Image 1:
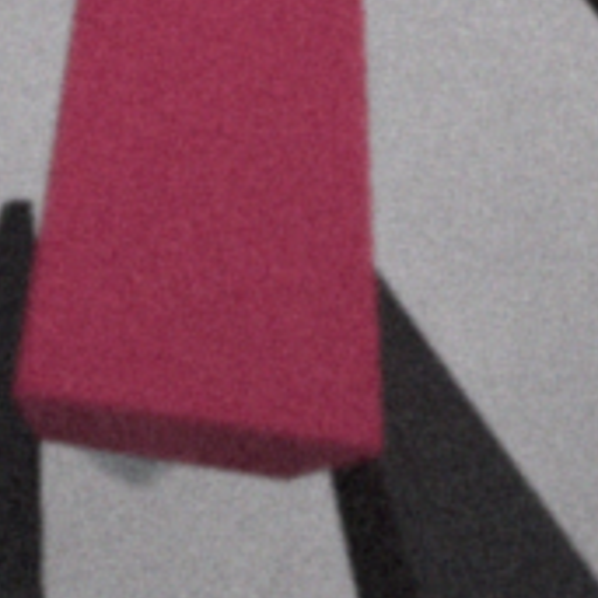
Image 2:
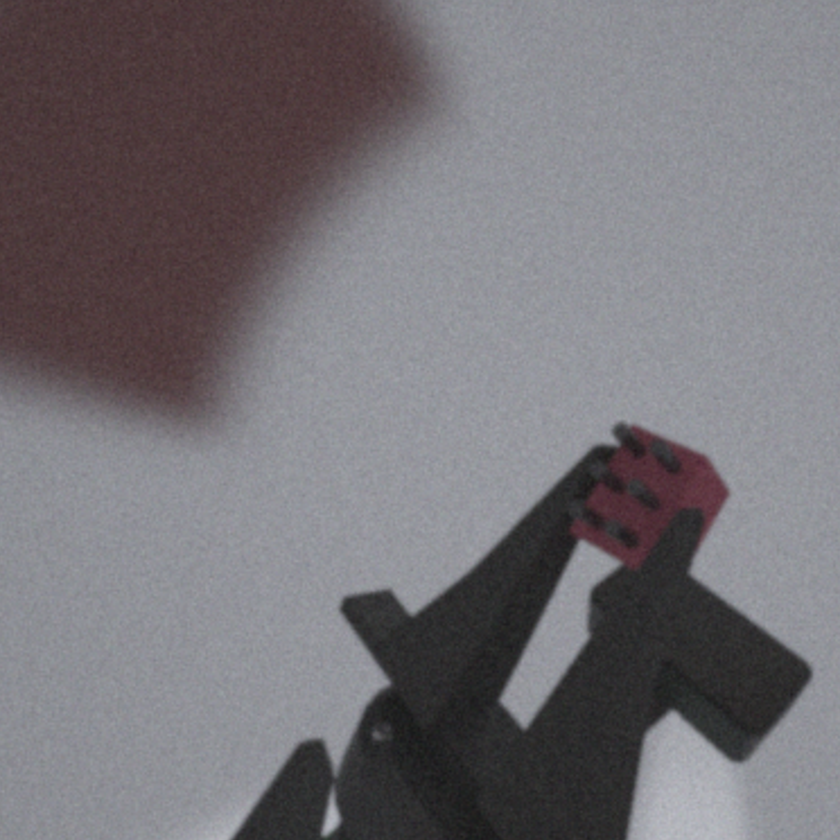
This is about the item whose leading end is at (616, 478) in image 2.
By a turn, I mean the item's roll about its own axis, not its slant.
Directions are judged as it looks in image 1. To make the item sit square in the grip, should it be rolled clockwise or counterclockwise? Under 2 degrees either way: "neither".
Counterclockwise
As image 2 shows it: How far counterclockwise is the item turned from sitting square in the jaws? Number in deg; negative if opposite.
11
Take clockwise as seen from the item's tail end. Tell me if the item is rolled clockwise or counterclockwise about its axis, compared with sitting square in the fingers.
Clockwise
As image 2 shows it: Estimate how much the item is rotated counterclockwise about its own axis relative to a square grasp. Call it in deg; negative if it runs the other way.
11
